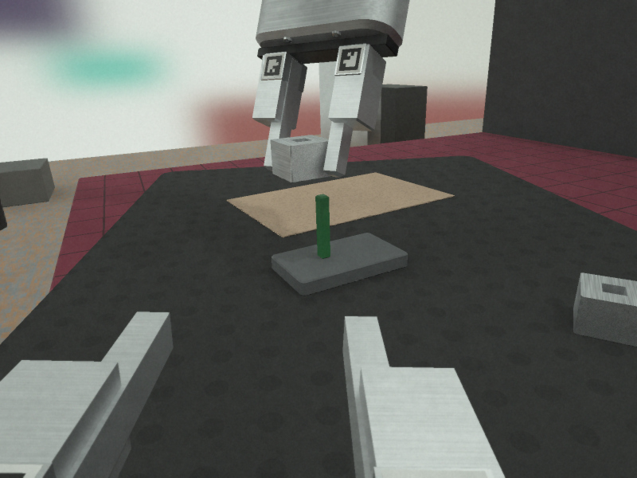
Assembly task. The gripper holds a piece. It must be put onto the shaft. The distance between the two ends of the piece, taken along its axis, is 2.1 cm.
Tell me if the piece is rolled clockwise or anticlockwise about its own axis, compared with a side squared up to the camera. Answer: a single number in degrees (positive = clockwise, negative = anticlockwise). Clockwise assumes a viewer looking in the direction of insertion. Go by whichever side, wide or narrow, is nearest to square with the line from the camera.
-26

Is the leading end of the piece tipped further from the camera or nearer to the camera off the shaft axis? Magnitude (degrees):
0°

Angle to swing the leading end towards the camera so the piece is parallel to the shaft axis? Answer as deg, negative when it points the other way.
0

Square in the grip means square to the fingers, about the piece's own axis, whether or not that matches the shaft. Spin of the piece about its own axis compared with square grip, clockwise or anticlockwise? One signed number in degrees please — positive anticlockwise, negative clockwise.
-27

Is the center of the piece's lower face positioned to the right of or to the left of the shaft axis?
Left

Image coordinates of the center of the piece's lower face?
(302, 174)

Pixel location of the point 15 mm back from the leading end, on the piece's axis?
(301, 149)

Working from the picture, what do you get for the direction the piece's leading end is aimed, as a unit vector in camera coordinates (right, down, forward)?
[0.03, 0.93, 0.37]

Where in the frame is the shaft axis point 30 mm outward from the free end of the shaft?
(320, 146)

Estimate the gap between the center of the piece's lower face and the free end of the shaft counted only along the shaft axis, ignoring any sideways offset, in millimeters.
13.3

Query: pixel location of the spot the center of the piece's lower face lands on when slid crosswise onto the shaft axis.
(321, 173)

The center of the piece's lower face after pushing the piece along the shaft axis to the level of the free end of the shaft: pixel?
(303, 196)

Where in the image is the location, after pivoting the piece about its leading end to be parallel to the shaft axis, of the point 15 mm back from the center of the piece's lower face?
(301, 149)

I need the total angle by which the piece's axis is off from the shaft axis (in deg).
0
